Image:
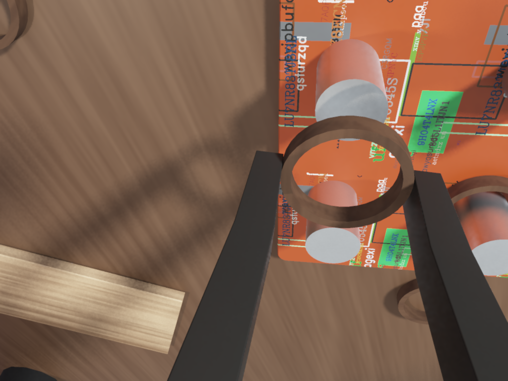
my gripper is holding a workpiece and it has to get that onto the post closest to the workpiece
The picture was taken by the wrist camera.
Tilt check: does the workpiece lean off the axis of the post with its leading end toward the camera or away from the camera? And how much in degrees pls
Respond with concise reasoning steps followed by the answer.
If it were straight, the workpiece would be seen about 39° from end-on
It's seen about 39° from end-on
Its rear end leans 39 - 39 = 0°
Answer: 0°

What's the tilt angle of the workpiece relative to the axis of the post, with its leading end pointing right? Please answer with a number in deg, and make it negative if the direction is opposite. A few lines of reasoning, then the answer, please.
Leading end at [344, 168]
10 mm back along its center line: [345, 190]
If it were straight, that would be at [345, 190]
The difference has a component of 0.0 px left
At about 3.58 px/mm, that's 0.0 / 3.58 = 0.0 mm
Its rear end leans asin(0.0 / 10) = 0° that way
Answer: 0

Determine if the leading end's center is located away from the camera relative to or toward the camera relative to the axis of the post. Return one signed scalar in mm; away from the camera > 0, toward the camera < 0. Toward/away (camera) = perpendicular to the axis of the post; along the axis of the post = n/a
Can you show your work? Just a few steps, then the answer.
Leading end at [344, 168], post at [351, 111]
Gap along the axis ≈ 14.8 mm
Pushed straight on, it lands at [343, 140]
Its miss has a component of 27.5 px away from the camera
Scale that way ≈ 2.62 px/mm
Offset = 27.5 / 2.62 = 10.5 mm
Answer: 10.5

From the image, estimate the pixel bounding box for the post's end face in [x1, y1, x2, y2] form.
[315, 79, 388, 140]

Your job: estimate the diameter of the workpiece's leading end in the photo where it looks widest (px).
129

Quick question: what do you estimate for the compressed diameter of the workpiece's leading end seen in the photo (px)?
98

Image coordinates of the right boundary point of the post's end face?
[388, 108]

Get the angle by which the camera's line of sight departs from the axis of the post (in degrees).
32

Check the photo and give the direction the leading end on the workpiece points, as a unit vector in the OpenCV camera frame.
[0.12, -0.67, 0.73]

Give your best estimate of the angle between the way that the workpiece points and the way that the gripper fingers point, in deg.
0

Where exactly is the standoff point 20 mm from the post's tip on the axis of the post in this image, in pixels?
[354, 150]

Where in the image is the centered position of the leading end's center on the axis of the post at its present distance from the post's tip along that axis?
[353, 139]
